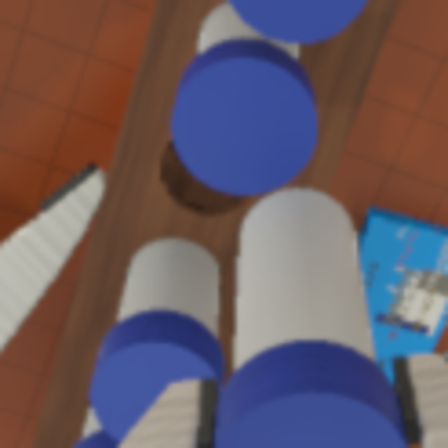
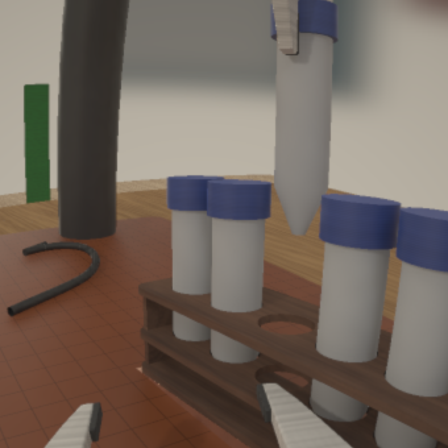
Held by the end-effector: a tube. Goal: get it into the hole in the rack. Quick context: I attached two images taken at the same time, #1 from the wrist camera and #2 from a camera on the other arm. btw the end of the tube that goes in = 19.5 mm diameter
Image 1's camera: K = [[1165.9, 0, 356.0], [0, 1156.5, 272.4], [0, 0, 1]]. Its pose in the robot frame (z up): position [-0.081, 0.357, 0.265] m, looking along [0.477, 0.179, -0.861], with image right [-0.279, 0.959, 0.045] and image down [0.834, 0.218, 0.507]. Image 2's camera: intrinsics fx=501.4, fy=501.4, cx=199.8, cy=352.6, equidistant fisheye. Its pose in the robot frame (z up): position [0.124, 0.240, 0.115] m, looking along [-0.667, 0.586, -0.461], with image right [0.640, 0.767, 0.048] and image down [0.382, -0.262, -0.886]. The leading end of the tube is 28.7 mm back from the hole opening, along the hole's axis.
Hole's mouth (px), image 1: (209, 170)
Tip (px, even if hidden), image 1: (295, 201)
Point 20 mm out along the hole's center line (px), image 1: (205, 209)
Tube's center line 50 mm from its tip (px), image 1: (303, 335)
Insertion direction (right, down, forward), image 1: [-0.07, -0.44, 0.89]
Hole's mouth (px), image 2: (286, 323)
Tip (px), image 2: (298, 234)
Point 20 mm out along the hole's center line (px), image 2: (290, 268)
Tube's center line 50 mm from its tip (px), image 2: (303, 97)
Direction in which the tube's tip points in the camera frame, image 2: [0.00, 0.91, 0.41]
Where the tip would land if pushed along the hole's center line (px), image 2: (294, 308)
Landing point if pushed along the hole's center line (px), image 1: (292, 147)
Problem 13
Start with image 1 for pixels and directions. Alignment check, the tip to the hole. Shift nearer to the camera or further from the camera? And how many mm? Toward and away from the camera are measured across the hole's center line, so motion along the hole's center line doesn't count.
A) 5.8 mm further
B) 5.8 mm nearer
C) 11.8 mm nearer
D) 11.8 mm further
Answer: A
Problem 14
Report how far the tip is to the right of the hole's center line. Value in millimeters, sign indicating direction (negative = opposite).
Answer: 16.7
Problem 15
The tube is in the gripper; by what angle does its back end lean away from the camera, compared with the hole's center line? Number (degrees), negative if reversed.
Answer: 0
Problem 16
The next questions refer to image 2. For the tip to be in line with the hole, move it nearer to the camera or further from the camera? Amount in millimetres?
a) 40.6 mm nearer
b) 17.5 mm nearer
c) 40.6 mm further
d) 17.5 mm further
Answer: b
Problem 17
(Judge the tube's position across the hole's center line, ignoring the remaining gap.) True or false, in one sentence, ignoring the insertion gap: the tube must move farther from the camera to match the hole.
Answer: False, it must not move farther from the camera.
